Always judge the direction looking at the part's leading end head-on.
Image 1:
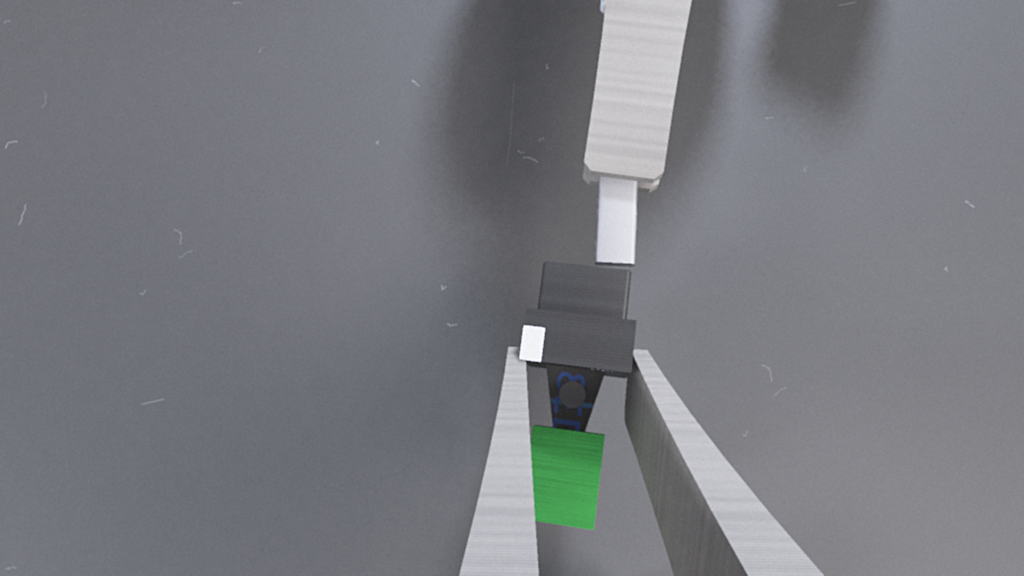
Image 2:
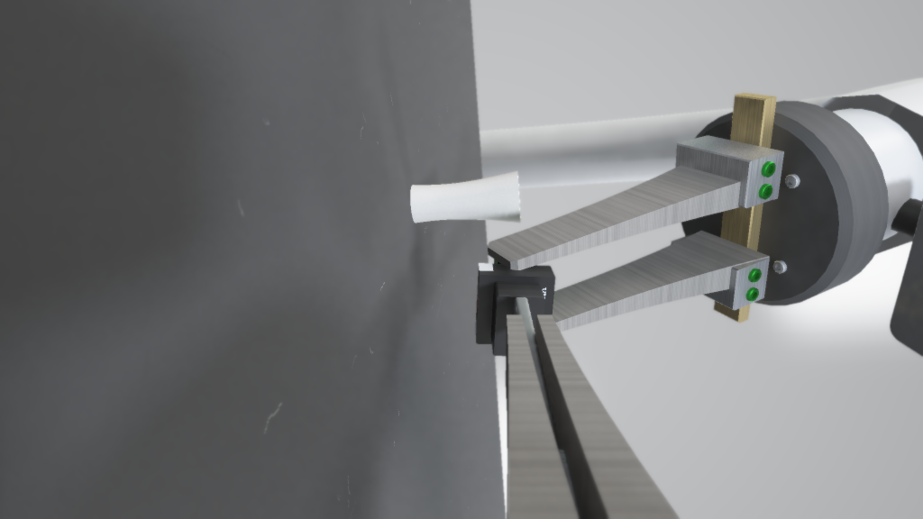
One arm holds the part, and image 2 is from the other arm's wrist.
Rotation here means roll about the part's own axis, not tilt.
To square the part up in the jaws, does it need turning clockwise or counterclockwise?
counterclockwise
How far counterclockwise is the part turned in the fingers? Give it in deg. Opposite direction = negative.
-7
